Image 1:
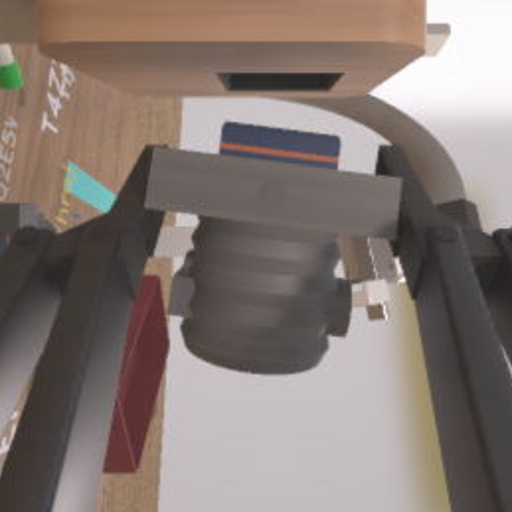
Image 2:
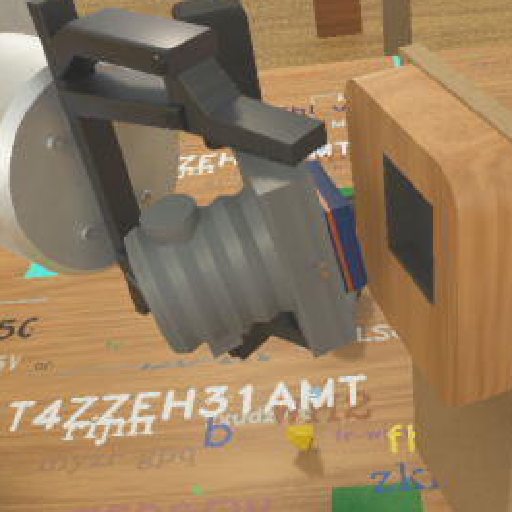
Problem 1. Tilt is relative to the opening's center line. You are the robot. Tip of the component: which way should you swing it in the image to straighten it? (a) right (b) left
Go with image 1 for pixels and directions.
b
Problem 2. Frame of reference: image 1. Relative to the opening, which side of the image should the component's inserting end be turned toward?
Left
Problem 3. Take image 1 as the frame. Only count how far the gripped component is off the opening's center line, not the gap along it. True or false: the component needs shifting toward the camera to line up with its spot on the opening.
False
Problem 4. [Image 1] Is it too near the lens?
Yes
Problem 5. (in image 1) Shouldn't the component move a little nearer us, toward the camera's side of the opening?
No
